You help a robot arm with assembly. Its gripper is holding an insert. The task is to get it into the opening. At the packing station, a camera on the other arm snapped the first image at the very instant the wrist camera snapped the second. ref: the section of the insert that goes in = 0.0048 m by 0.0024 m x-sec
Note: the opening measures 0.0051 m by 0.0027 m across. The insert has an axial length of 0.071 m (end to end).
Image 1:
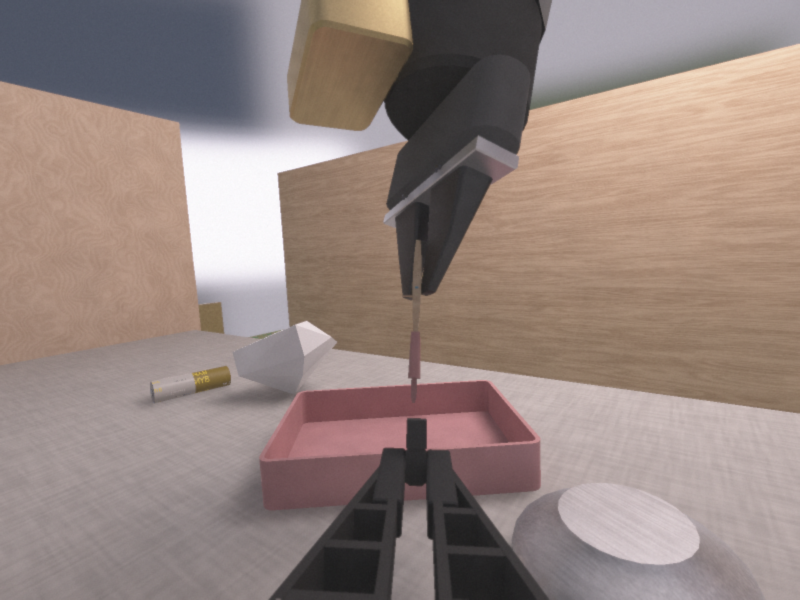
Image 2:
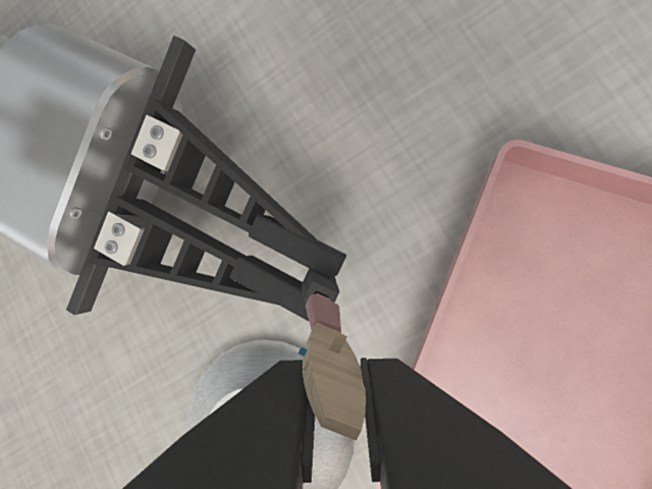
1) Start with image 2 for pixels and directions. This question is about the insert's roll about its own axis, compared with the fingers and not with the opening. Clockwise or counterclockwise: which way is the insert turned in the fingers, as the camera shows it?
clockwise
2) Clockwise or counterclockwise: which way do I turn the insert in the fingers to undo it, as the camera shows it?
counterclockwise
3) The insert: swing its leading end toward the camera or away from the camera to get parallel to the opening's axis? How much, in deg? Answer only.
0°
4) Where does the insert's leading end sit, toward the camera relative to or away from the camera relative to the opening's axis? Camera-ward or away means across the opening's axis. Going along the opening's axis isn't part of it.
Toward
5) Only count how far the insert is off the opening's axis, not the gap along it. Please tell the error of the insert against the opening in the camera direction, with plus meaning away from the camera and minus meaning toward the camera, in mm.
-1.8 mm
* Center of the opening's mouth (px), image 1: (416, 418)
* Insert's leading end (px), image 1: (413, 403)
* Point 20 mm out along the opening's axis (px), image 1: (418, 370)
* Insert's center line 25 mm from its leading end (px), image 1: (415, 343)
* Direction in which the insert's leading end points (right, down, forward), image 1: [-0.04, 0.97, -0.23]
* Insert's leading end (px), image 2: (321, 296)
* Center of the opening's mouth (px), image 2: (320, 296)
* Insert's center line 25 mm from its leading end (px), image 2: (325, 324)
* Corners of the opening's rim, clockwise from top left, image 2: (315, 290), (329, 296), (325, 303), (312, 297)
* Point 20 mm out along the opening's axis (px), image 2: (323, 316)
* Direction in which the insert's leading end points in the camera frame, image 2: [-0.06, -0.17, 0.98]
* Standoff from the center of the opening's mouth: 6.3 mm
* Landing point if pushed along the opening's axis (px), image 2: (320, 291)
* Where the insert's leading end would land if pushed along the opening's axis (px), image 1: (413, 418)
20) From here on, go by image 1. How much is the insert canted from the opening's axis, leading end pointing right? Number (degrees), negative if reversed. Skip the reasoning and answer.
0
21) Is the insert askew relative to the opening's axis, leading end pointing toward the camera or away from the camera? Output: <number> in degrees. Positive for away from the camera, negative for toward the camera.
0
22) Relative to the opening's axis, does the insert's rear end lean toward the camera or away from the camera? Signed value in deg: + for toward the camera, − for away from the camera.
0
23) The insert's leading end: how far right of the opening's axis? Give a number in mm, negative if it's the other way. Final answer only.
-1.6
